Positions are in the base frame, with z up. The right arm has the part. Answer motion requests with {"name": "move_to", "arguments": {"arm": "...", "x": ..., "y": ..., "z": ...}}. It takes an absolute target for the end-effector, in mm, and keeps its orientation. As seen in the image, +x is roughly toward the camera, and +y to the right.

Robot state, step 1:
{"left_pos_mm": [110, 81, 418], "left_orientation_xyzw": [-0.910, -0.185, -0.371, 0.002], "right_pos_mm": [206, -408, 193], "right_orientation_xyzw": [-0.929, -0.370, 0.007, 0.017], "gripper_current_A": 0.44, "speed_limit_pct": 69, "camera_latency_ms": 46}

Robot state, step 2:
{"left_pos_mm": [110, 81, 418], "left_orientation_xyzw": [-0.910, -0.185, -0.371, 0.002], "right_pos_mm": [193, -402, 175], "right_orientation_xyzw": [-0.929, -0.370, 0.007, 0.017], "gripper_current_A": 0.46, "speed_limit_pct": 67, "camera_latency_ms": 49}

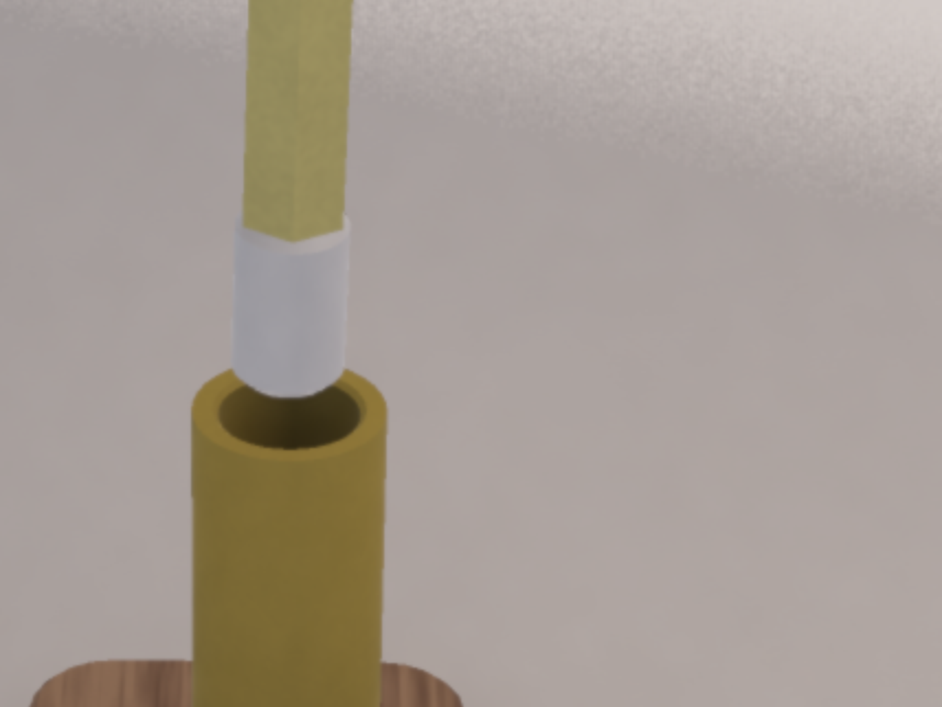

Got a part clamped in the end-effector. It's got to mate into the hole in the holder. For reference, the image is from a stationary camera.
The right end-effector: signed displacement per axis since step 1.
[-13, 6, -18]

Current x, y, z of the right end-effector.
[193, -402, 175]

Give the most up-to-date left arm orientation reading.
[-0.910, -0.185, -0.371, 0.002]
